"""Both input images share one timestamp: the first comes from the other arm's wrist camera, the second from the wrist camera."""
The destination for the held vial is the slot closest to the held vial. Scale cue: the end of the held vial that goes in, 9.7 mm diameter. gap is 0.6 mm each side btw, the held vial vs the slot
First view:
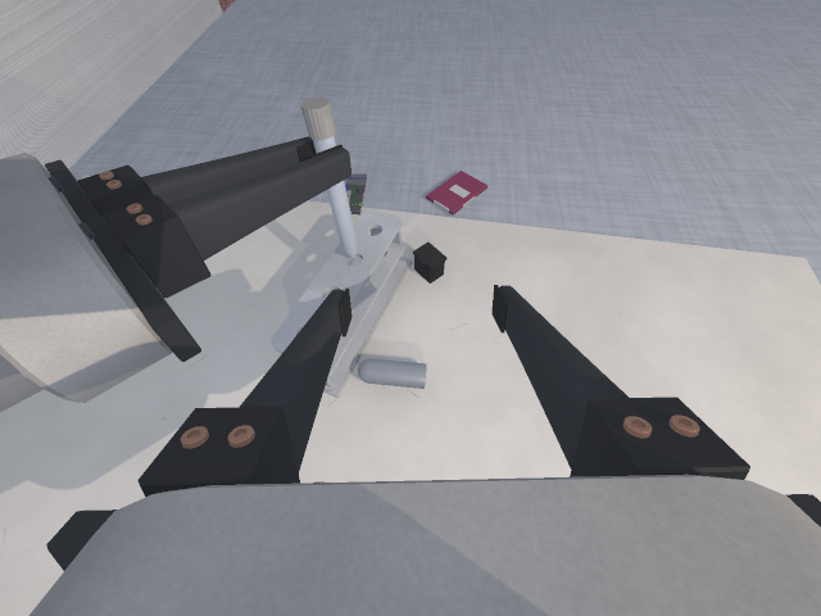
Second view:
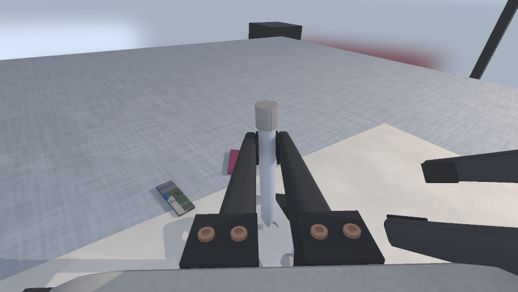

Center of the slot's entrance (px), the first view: (354, 259)
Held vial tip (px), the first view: (352, 257)
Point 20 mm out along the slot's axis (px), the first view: (346, 236)
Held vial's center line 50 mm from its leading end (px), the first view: (335, 186)
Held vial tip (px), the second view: (268, 225)
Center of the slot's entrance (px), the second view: (270, 226)
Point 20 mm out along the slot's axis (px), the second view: (270, 207)
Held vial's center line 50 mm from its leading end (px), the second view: (267, 167)
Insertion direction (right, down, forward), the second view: [0.03, 0.83, 0.56]
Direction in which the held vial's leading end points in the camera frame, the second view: [0.03, 0.86, 0.51]
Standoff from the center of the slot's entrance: 1.1 mm
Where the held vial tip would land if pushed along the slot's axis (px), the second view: (268, 226)
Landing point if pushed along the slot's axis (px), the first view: (352, 258)
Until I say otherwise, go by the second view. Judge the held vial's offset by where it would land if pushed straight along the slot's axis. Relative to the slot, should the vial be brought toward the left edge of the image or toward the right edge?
It should be brought toward the right edge.
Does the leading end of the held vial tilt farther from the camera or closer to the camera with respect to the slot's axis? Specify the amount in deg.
Closer, 4°
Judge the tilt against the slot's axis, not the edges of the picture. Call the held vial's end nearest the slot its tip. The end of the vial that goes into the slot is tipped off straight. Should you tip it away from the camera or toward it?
away
